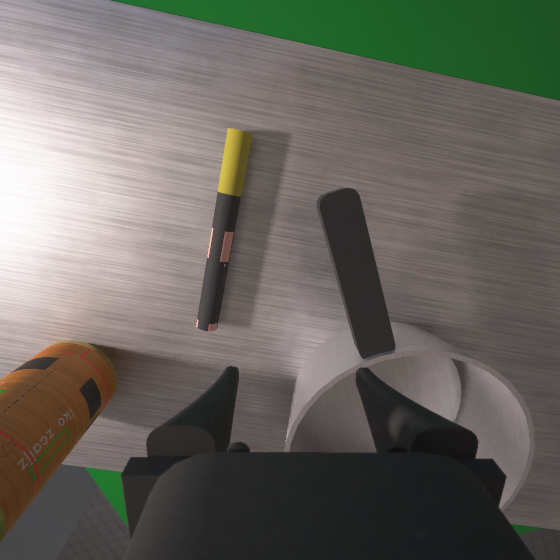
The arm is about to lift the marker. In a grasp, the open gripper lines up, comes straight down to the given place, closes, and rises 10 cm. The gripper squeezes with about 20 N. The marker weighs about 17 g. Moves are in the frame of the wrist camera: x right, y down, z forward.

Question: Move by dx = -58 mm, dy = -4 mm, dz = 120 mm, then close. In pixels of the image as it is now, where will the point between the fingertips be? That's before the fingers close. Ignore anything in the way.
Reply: (212, 324)

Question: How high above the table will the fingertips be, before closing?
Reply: 8 mm

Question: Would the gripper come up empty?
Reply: No
